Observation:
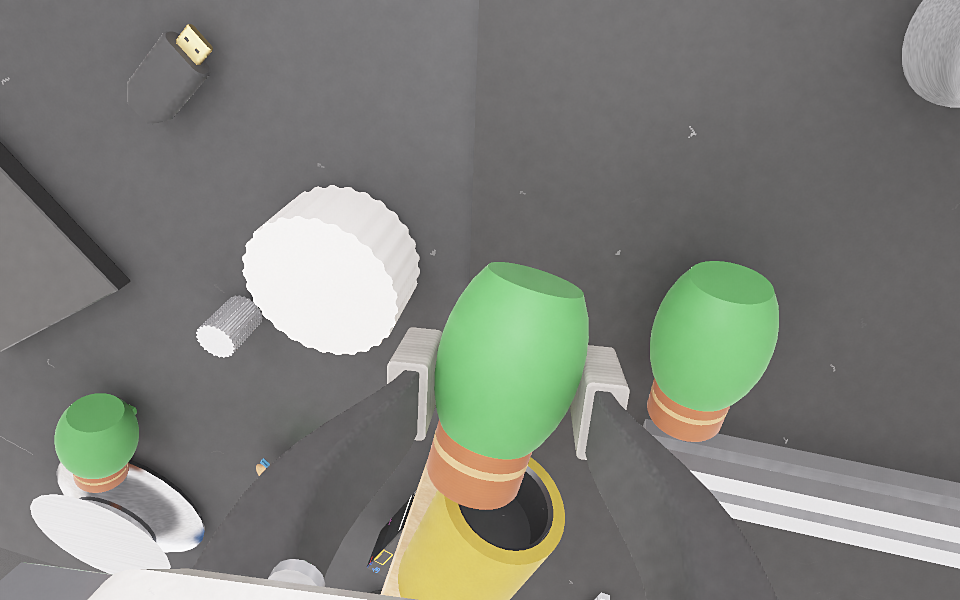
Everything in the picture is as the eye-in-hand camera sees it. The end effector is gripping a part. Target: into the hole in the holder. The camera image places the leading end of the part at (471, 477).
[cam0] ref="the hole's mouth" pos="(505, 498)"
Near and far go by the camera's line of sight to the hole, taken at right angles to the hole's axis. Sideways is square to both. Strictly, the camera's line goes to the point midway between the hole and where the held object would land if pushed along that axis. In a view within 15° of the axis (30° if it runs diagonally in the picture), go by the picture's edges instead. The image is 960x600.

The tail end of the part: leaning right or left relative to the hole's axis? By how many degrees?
12° left
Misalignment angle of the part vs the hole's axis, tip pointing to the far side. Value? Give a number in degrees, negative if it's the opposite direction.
-17
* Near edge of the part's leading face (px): (451, 500)
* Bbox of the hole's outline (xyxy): [460, 457, 549, 546]
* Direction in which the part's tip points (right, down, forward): [-0.27, 0.92, 0.28]
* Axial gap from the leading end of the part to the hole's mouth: 4.0 mm
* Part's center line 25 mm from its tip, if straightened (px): (509, 413)
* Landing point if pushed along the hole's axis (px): (466, 486)
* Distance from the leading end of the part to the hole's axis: 10.3 mm
